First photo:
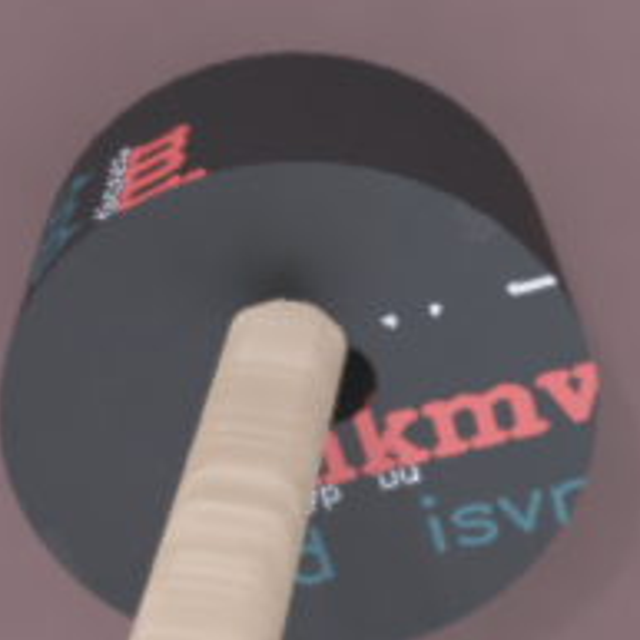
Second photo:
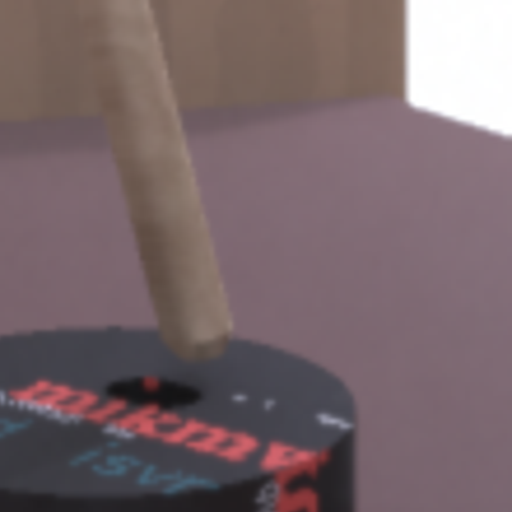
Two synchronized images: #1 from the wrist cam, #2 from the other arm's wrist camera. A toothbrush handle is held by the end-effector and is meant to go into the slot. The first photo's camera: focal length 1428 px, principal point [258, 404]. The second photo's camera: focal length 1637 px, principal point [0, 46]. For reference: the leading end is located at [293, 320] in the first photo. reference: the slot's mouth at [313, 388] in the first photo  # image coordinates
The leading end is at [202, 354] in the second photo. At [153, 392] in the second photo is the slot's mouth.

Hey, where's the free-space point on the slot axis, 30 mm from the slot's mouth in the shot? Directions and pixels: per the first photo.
[318, 523]
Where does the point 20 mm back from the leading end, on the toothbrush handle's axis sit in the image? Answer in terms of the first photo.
[264, 424]
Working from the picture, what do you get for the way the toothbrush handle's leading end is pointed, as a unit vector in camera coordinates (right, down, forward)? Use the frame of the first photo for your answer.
[0.19, -0.66, 0.73]
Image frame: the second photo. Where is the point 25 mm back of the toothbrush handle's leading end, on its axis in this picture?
[167, 218]
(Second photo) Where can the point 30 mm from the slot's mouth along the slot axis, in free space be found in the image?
[149, 221]
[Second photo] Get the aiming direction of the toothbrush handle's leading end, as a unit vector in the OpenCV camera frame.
[0.25, 0.97, 0.04]
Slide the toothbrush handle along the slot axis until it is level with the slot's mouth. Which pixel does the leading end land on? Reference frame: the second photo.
[202, 374]
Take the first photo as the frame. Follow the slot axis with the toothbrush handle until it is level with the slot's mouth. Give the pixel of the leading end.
[292, 307]
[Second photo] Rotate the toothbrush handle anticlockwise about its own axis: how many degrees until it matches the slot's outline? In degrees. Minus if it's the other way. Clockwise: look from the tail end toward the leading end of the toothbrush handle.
19
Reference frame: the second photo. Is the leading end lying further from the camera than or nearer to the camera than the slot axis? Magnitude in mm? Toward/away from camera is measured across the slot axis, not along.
10 mm further
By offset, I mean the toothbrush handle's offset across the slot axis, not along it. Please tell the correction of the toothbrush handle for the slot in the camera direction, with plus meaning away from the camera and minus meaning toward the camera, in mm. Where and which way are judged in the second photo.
-10 mm
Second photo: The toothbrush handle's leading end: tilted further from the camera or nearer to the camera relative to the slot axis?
Nearer
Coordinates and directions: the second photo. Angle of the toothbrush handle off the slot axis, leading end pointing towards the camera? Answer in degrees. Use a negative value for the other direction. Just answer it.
3
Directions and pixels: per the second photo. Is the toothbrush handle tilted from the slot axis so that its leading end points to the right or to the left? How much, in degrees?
13° right
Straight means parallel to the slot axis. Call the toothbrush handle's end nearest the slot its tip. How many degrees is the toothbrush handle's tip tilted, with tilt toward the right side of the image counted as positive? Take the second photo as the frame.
13°
